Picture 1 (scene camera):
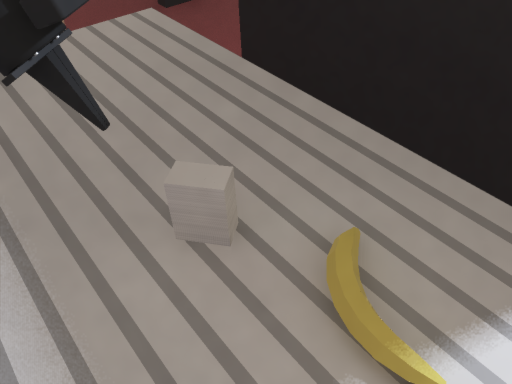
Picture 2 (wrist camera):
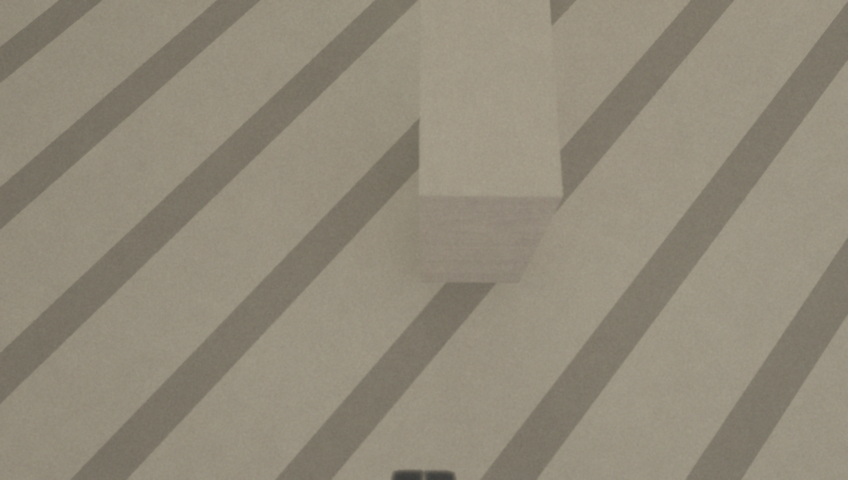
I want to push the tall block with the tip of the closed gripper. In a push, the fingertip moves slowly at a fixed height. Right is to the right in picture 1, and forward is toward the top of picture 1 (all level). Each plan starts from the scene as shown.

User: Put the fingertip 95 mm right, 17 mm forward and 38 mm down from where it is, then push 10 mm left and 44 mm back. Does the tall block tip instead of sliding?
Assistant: Yes

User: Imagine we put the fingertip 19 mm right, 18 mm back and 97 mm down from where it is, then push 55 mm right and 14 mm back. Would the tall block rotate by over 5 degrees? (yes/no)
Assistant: no
